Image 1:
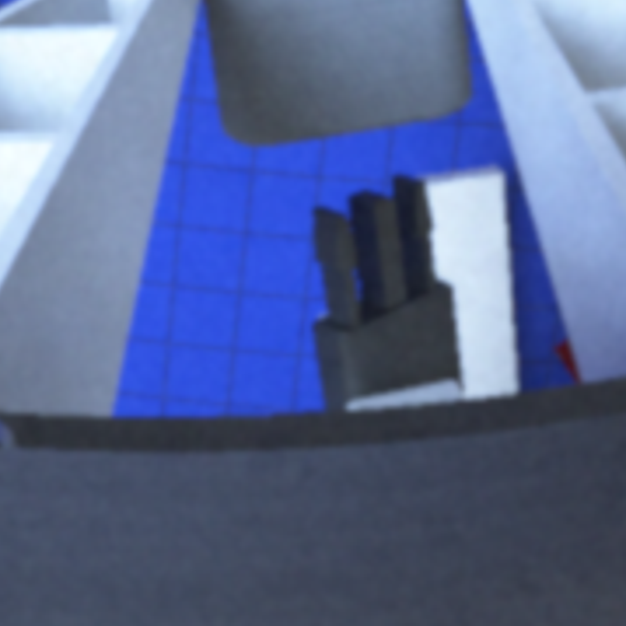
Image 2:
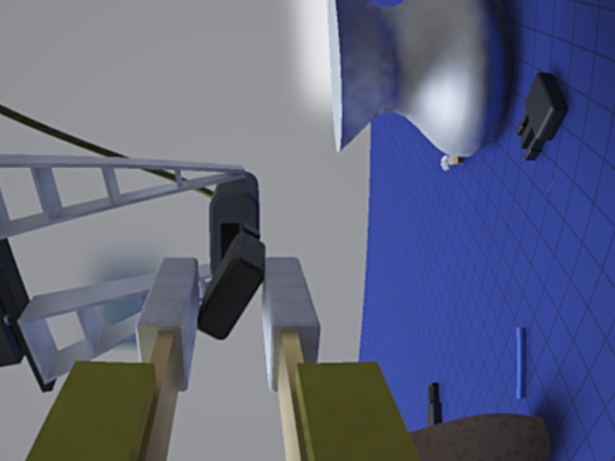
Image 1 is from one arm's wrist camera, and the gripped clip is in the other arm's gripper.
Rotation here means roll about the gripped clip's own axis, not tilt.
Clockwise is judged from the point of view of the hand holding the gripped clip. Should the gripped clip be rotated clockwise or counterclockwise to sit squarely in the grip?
counterclockwise
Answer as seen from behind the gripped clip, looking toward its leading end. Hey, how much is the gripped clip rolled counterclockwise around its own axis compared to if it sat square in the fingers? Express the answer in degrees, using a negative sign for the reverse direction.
-29
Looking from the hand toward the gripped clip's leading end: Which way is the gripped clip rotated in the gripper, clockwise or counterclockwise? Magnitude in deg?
29° clockwise
